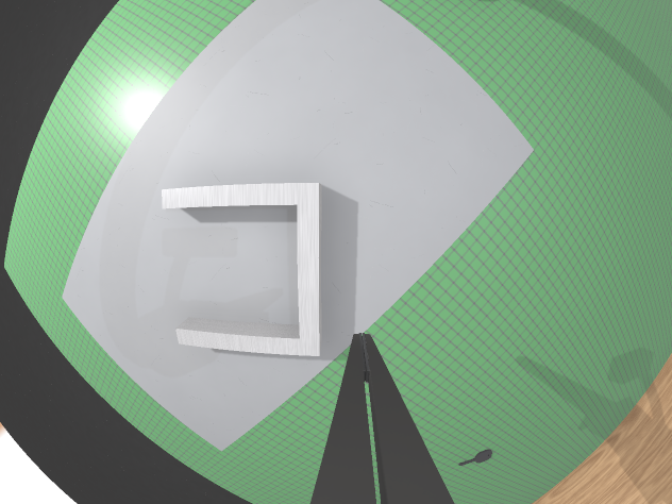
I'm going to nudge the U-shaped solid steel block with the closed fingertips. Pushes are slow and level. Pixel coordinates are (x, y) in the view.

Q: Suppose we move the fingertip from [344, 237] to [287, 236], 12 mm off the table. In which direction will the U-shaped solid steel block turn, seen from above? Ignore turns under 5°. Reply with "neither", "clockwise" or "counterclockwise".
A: counterclockwise
